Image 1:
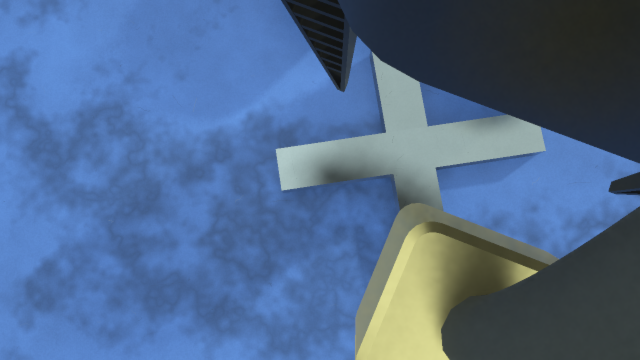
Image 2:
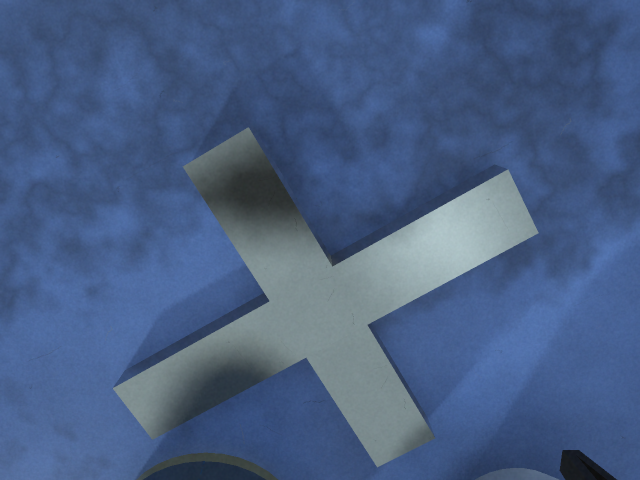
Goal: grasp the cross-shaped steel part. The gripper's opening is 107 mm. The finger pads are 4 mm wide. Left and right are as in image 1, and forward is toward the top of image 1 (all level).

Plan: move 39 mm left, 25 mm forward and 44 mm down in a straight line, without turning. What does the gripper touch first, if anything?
Nothing
